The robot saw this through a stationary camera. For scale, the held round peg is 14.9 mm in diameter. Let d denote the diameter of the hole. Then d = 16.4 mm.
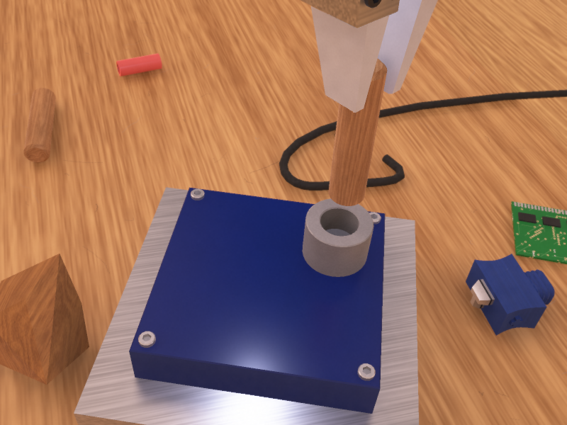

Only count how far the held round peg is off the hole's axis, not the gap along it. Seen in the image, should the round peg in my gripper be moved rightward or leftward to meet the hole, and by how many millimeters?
Leftward, 1 mm
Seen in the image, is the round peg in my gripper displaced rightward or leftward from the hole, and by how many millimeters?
Rightward, 1 mm
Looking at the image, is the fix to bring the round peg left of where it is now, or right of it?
The fix is to bring it left.
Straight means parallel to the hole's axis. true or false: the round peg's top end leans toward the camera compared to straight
true
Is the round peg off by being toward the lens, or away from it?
Away from the lens, 3 mm.
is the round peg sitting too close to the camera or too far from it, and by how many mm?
too far from the camera, 3 mm
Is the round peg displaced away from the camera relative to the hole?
Yes
